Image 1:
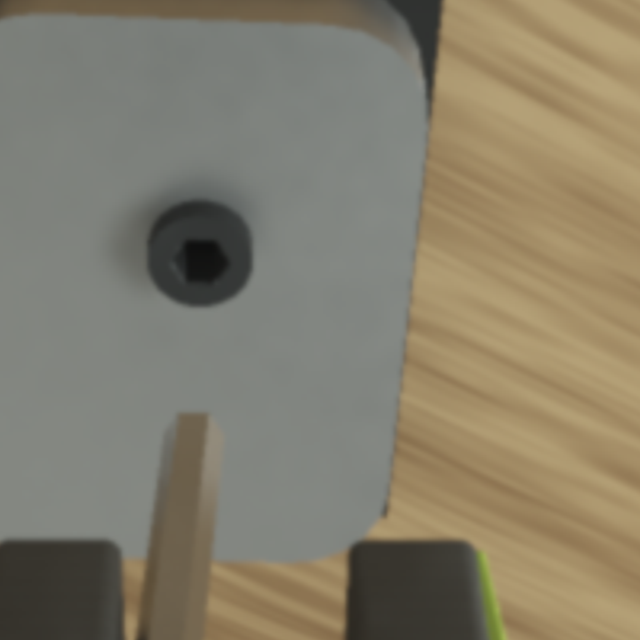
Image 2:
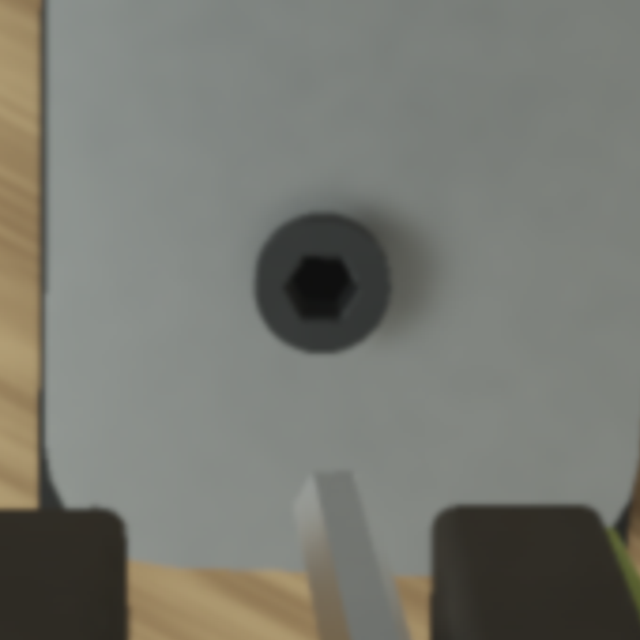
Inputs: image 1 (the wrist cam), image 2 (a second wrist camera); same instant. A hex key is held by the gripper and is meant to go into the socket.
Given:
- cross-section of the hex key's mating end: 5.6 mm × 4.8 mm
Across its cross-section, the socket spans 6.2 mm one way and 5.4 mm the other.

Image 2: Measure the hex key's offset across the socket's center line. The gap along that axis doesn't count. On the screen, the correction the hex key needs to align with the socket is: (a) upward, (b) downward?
(a) upward

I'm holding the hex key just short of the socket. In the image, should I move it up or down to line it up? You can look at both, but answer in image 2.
up

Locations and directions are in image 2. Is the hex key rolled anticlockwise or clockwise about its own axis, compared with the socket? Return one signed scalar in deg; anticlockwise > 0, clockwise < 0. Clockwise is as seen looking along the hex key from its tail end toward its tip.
+2

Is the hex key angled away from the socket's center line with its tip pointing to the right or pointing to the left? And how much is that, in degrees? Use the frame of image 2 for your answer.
Left, 3 degrees

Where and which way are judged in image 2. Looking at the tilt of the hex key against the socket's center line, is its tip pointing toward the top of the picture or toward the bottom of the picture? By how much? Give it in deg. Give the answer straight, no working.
0 degrees

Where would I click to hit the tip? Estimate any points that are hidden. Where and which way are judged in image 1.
[194, 432]

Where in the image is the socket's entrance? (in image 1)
[200, 262]

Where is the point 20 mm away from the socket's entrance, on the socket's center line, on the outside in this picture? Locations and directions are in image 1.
[197, 365]

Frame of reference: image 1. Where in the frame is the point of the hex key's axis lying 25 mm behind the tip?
[172, 611]

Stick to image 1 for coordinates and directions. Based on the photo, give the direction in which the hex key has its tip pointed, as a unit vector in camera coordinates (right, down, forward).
[0.06, -0.59, 0.80]

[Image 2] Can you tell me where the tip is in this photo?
[332, 502]

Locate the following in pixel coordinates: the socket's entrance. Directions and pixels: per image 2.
[322, 288]

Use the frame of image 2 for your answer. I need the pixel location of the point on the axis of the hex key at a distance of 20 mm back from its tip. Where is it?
[357, 604]

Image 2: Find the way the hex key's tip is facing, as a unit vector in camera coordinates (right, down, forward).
[-0.06, -0.32, 0.95]

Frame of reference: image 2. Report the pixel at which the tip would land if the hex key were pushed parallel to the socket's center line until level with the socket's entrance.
[321, 353]

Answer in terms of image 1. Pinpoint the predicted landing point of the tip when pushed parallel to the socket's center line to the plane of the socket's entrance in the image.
[200, 216]
